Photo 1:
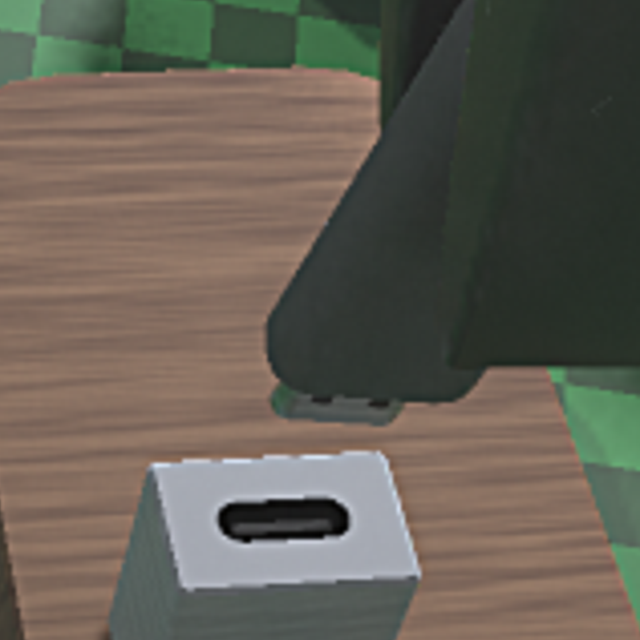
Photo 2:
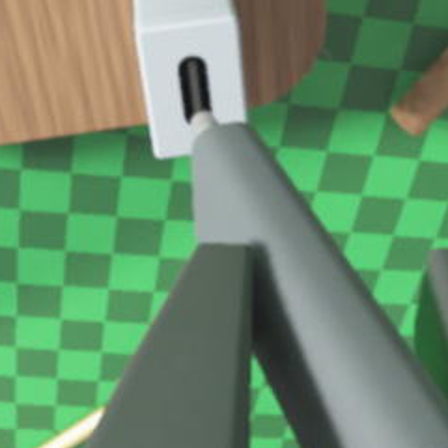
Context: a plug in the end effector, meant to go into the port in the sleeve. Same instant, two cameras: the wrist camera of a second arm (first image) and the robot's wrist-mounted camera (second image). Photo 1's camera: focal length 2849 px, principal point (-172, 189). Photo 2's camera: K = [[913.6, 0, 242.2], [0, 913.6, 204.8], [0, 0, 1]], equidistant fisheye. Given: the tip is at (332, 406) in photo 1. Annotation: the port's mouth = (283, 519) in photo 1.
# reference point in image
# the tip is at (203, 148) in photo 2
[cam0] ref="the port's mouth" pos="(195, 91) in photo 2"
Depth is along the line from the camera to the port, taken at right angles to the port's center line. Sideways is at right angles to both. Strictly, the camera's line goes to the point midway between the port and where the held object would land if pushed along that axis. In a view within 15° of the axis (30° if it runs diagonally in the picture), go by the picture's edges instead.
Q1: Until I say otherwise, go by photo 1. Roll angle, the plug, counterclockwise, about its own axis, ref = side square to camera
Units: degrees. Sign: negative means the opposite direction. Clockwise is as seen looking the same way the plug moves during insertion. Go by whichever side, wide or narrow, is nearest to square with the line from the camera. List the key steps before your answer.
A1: Across its tip, its midline runs from (269, 402) to (394, 411)
Square to the camera, that would run from (277, 369) to (387, 444)
So it's rolled about 35° counterclockwise
=> 35
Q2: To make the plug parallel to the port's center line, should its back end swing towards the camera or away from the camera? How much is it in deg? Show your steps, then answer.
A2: Tip at (332, 406)
10 mm back along its center line: (383, 334)
If it were straight, that would be at (366, 306)
The difference has a component of 18.2 px towards the camera
At about 12.38 px/mm, that's 18.2 / 12.38 = 1.5 mm
Its back end leans asin(1.5 / 10) = 9° that way, so its tip points away from the camera
=> 9 degrees away
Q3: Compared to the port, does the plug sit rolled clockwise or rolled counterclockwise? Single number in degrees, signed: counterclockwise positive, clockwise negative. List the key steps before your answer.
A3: Across its tip, its midline runs from (269, 402) to (394, 411)
Matched to the port, that would run from (269, 407) to (394, 406)
So it's rolled about 5° clockwise
=> -5
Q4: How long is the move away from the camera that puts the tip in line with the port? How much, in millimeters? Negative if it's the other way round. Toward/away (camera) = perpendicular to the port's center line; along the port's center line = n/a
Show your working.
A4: Photo 1: tip at (332, 406), port at (283, 519)
Photo 2: tip at (203, 148), port at (195, 91)
Let g be the gap along the axis, d the offset away from photo 1's camera, and s the offset to the right in photo 1
s ≈ 0.6 mm
In photo 1 it looks 7.7 mm out along the axis: 0.61 g + 0.79 d = 7.7
In photo 2 it looks 5.5 mm out along the axis: 0.5 g - 0.41 d - 0.76 s = 5.5
Solving: g = 12.2 mm, d = 0.3 mm
=> -0.3
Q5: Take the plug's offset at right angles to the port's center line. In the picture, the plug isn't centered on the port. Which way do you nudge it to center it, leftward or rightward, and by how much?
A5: Leftward, 0.6 mm
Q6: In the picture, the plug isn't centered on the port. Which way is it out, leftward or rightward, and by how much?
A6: Rightward, 0.6 mm
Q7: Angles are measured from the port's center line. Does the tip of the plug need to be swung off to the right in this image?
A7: Yes.
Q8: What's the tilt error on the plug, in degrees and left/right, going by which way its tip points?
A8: 8° left
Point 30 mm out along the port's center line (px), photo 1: (382, 223)
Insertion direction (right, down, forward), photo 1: [-0.07, 0.66, 0.74]
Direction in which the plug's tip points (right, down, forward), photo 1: [-0.15, 0.50, 0.85]
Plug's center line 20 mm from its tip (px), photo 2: (272, 266)
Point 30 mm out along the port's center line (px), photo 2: (223, 276)
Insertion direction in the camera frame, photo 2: [-0.12, -0.60, 0.79]
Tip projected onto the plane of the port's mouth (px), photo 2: (194, 86)
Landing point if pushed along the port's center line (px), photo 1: (294, 518)
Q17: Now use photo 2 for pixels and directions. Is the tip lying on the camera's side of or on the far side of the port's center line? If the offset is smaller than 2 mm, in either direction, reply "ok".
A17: ok
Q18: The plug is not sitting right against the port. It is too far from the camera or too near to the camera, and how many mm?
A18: Too near to the camera, by 0.7 mm.
